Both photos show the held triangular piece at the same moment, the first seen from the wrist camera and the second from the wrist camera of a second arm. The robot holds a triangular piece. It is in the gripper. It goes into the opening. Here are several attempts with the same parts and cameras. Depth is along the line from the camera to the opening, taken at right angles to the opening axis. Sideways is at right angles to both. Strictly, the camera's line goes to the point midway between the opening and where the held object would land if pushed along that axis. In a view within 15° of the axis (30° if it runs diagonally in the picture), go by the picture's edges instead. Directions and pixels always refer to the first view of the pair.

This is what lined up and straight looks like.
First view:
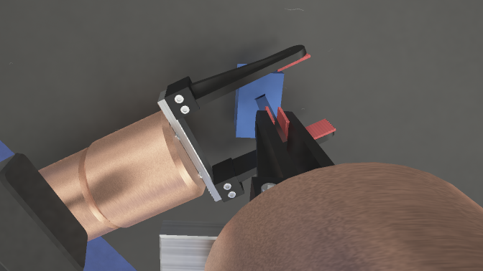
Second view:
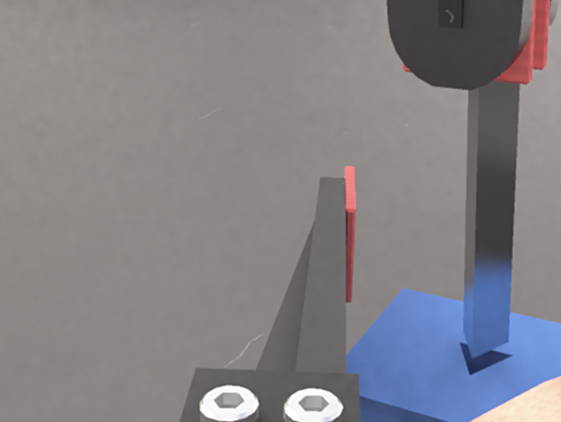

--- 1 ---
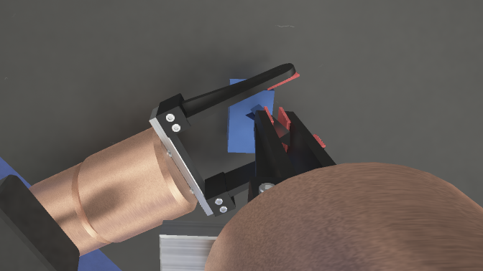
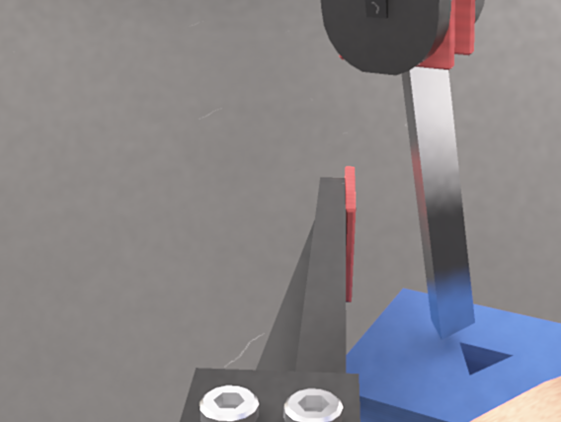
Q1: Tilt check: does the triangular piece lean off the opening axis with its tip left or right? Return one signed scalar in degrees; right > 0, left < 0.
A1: -6.5
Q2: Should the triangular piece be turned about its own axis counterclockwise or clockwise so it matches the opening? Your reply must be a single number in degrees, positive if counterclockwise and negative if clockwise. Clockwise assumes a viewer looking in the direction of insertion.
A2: -4.9
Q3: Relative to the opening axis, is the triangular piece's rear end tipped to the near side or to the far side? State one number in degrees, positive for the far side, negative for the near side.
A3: -6.7
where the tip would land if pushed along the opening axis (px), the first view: (255, 107)

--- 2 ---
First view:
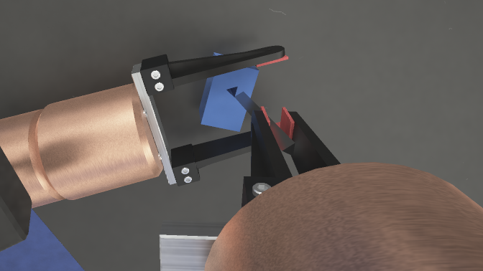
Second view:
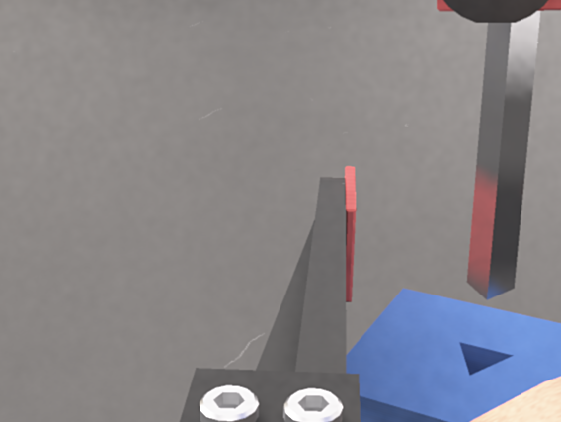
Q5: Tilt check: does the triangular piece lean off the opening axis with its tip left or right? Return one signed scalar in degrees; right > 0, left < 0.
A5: -7.0
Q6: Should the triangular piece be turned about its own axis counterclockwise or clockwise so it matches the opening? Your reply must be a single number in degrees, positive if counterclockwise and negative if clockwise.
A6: -13.0
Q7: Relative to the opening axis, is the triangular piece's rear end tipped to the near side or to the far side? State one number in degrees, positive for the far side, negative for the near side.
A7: 6.5
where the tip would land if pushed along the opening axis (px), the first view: (237, 92)

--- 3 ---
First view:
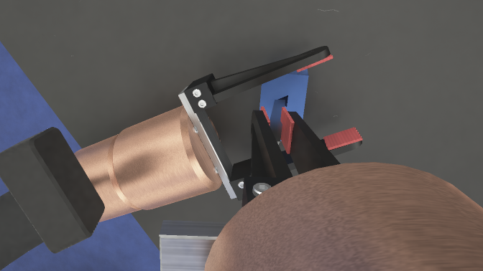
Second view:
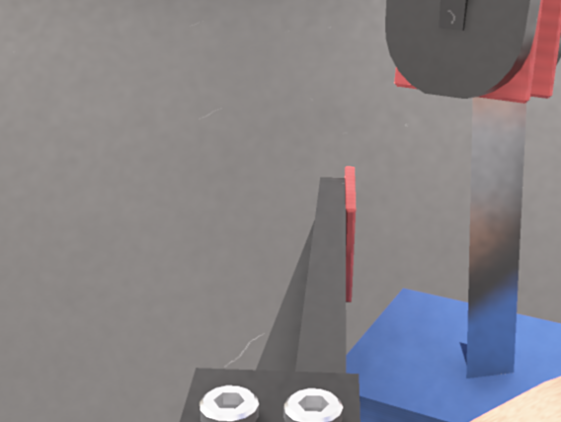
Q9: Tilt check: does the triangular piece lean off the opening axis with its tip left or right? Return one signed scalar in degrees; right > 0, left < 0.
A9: 0.0
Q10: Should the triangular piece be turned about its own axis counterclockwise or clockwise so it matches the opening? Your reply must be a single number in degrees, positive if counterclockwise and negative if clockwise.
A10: 24.0
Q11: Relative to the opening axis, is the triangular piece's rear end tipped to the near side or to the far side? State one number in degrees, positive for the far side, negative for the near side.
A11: 0.0
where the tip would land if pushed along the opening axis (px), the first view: (280, 102)
